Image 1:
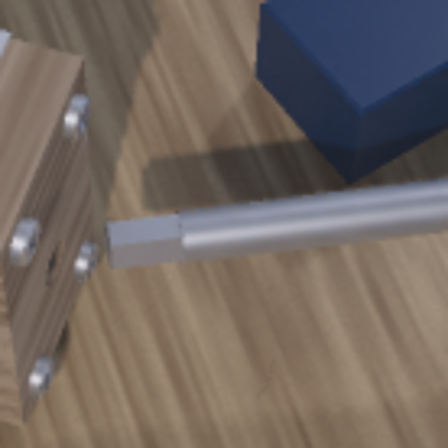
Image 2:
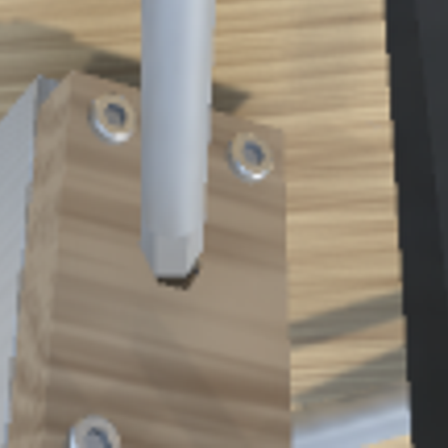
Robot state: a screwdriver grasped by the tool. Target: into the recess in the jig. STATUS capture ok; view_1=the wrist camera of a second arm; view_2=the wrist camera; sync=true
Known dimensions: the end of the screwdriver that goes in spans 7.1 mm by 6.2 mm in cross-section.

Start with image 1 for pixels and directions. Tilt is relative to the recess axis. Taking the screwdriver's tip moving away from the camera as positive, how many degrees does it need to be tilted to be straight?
12°
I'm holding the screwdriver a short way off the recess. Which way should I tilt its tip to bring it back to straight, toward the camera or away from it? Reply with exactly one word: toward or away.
away
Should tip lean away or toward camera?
away
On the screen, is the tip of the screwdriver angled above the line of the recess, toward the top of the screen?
No
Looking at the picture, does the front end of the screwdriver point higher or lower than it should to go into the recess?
lower
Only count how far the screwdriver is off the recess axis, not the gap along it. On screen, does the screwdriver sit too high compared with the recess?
Yes
